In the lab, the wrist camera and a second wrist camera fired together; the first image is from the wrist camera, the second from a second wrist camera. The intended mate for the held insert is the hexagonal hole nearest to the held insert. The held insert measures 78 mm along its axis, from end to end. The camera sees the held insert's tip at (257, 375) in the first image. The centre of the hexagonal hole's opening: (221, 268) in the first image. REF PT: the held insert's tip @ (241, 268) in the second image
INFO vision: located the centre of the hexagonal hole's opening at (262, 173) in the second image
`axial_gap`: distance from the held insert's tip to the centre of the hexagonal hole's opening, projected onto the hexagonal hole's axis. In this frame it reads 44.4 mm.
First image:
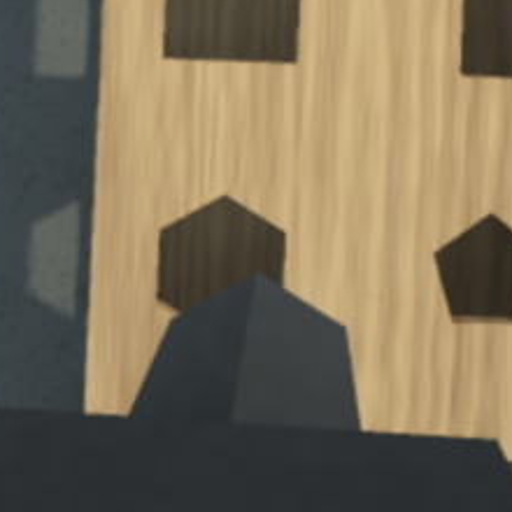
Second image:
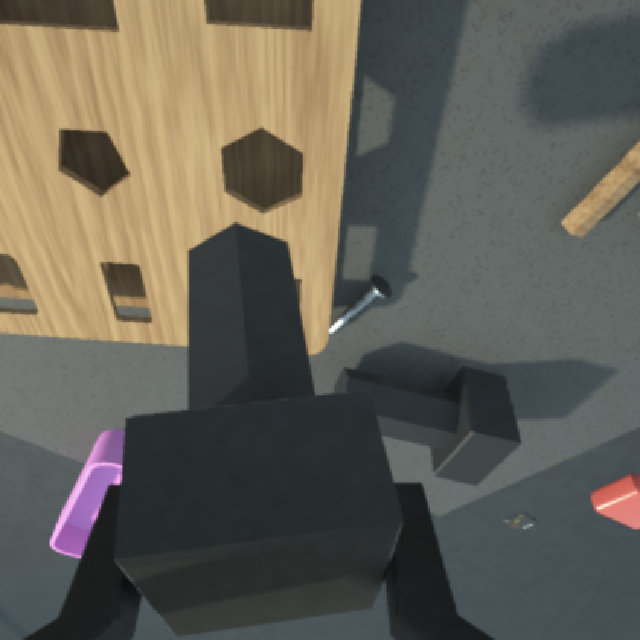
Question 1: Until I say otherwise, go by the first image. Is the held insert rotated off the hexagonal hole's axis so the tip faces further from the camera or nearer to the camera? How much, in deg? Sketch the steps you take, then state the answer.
Tip at (257, 375)
20 mm back along its center line: (247, 451)
If it were straight, that would be at (284, 463)
The difference has a component of 20.4 px nearer to the camera
At about 9.09 px/mm, that's 20.4 / 9.09 = 2.2 mm
Its back end leans asin(2.2 / 20) = 6° that way, so its tip points further from the camera
So: further, 6°
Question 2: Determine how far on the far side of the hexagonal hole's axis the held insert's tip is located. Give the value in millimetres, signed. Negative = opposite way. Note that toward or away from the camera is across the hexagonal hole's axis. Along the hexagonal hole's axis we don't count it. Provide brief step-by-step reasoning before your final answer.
The first image: tip at (257, 375), hexagonal hole at (221, 268)
The second image: tip at (241, 268), hexagonal hole at (262, 173)
Let g be the gap along the axis, d the offset away from the first image's camera, and s the offset to the right in the first image
s ≈ 0.6 mm
In the first image it looks 14.2 mm out along the axis: 0.35 g + 0.94 d = 14.2
In the second image it looks 22.8 mm out along the axis: 0.49 g - 0.74 d + 0.47 s = 22.8
Solving: g = 44.0 mm, d = -1.3 mm
So: -1.3
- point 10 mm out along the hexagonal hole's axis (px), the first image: (227, 288)
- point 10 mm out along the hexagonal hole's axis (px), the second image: (258, 190)
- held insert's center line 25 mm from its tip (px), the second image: (248, 344)
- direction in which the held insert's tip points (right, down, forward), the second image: [-0.14, -0.77, 0.62]
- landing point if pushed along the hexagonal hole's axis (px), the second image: (262, 177)
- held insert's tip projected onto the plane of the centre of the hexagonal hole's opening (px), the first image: (222, 261)
